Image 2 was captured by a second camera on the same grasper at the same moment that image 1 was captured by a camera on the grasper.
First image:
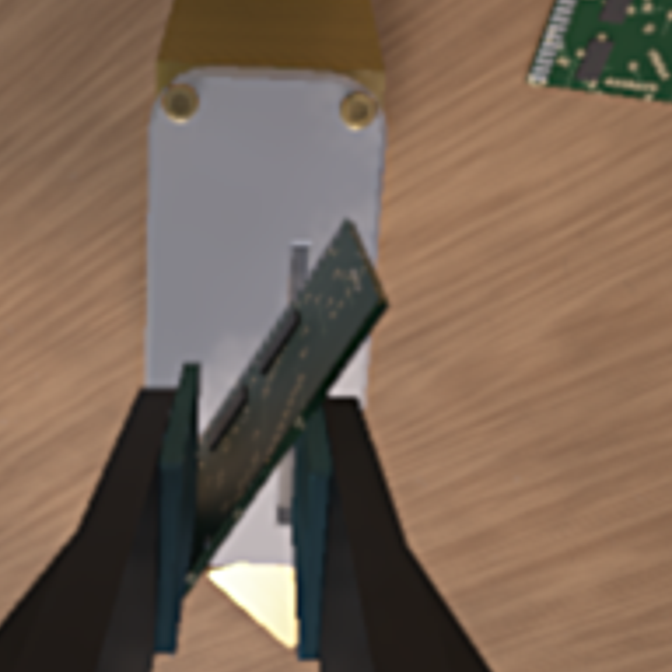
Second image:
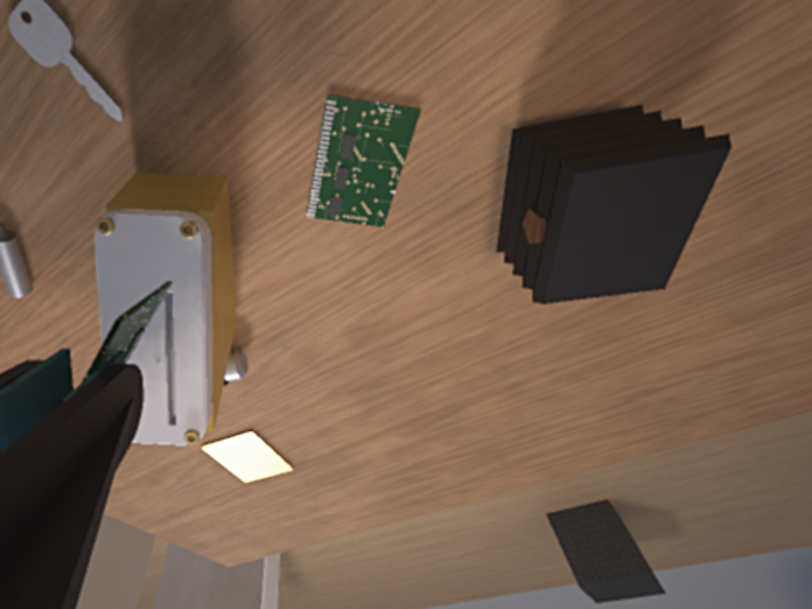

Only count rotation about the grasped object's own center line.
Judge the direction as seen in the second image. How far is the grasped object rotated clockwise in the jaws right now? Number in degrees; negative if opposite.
29.4
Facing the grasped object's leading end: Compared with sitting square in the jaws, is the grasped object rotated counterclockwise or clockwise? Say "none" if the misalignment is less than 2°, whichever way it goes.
Counterclockwise
